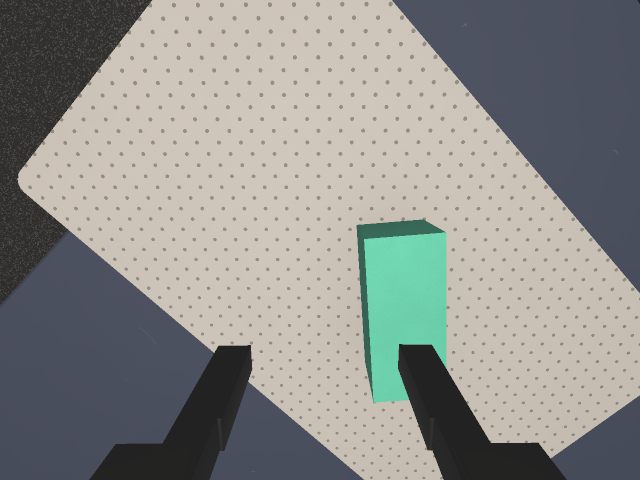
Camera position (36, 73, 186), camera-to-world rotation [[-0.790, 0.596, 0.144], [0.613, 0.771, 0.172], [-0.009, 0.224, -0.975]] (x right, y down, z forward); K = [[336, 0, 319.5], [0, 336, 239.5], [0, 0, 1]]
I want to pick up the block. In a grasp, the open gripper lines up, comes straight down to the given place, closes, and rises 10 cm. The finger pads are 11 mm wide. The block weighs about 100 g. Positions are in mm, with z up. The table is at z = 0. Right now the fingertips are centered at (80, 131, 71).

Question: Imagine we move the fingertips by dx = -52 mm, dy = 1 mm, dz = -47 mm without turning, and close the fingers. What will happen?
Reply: It's held firmly, and lifts cleanly.
